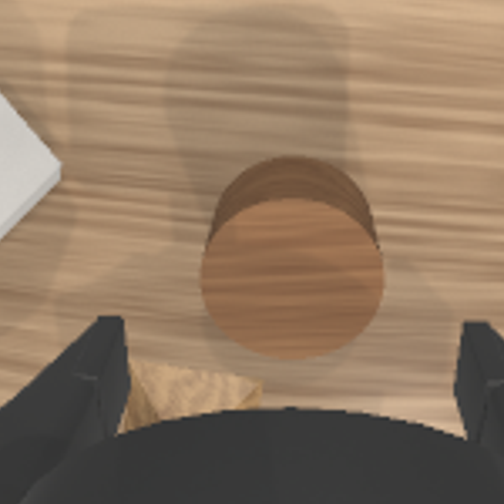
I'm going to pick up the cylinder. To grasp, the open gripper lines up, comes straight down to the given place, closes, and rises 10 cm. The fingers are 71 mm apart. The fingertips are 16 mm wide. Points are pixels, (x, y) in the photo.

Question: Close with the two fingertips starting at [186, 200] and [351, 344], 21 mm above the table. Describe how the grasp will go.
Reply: It's held firmly, and lifts cleanly.
